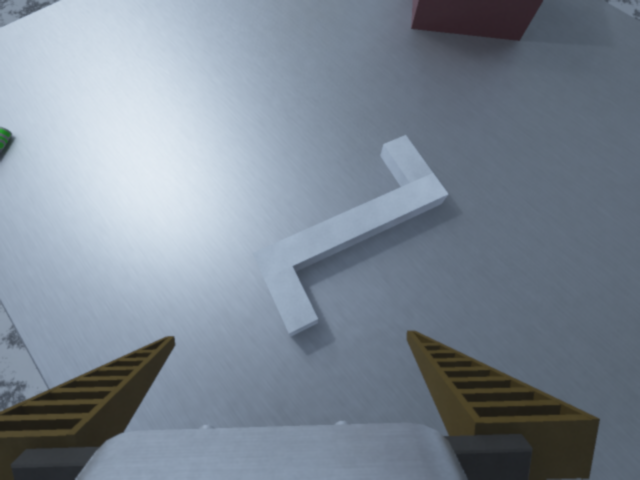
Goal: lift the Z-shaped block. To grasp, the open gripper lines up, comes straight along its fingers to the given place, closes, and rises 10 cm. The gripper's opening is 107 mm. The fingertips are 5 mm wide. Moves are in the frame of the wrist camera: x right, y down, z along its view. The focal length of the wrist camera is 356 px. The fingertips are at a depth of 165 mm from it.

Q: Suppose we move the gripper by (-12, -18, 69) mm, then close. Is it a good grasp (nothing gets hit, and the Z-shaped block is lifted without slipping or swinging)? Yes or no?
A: No

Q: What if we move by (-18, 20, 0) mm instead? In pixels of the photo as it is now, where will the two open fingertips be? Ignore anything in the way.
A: (136, 384) and (368, 378)

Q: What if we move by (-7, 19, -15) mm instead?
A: (143, 396) and (399, 389)
